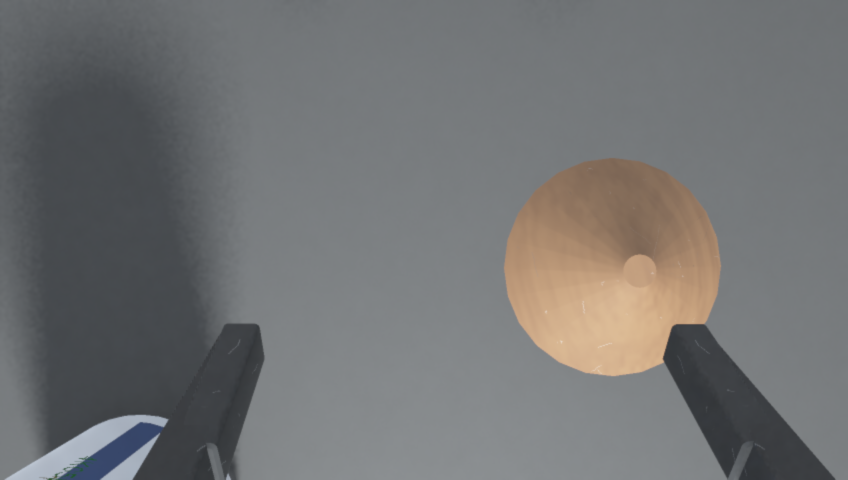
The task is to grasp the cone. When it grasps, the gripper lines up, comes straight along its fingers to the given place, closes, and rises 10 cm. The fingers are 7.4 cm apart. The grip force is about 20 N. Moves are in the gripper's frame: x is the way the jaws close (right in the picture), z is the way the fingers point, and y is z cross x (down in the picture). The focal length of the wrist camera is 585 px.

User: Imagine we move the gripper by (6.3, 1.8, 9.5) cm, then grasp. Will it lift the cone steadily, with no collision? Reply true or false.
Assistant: false

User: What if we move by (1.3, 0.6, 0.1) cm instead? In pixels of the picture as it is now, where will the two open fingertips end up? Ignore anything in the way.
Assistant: (338, 362) and (726, 362)
